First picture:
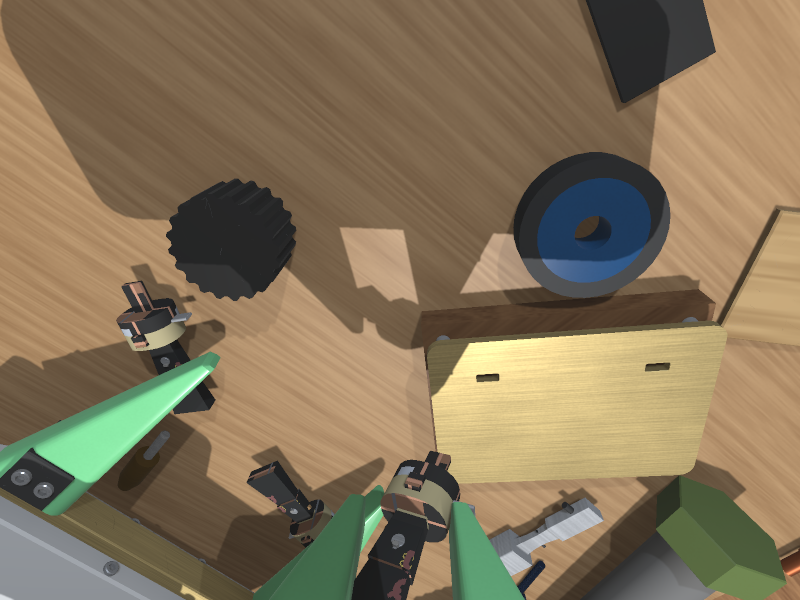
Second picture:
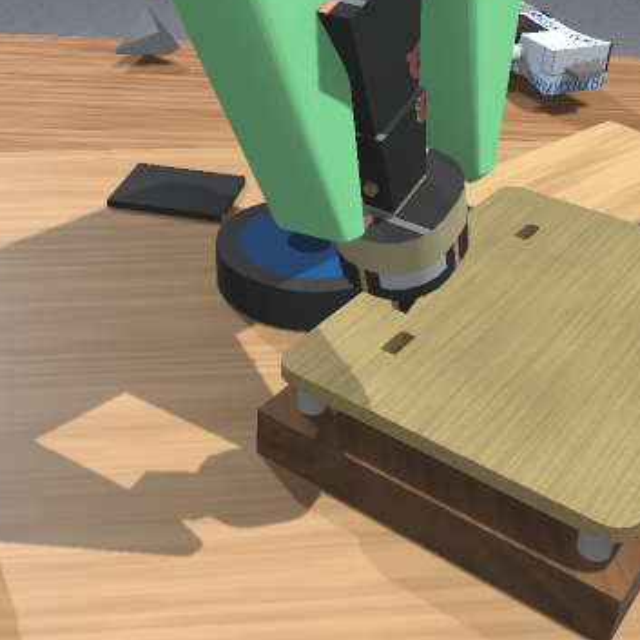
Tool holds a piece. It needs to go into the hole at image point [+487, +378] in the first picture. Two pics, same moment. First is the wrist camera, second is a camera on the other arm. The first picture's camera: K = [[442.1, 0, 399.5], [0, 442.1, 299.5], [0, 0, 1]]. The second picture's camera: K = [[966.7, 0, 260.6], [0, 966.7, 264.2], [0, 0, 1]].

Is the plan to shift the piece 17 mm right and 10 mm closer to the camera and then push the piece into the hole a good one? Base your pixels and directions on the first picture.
Not yet. Tilt the piece's rear end 21° right, pivoting on its tip. Then make that move, and push it straight in.
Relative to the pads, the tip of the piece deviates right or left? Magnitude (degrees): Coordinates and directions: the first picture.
right, 20°
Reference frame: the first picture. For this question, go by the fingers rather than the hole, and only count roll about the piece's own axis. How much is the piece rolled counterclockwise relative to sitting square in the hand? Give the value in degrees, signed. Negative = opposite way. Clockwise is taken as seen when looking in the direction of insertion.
9
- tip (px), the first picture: x=440, y=455
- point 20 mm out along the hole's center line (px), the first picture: x=496, y=421
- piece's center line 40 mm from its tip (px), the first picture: x=382, y=586
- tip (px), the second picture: x=410, y=296
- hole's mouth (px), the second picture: x=398, y=342
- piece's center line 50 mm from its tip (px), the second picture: x=369, y=11
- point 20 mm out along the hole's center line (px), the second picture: x=409, y=245
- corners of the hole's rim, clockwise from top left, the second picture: x=380, y=348, x=401, y=330, x=416, y=336, x=394, y=354
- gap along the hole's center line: 22 mm
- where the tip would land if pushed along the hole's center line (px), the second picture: x=396, y=413
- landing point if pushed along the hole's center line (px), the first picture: x=438, y=404
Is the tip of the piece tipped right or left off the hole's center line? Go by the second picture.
right
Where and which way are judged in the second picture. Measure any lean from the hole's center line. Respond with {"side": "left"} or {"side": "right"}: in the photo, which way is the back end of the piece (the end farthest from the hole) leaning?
{"side": "left"}
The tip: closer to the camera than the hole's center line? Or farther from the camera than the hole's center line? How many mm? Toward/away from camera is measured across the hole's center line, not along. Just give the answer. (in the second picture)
closer, 20 mm
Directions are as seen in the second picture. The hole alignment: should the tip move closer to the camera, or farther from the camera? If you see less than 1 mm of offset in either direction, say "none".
farther
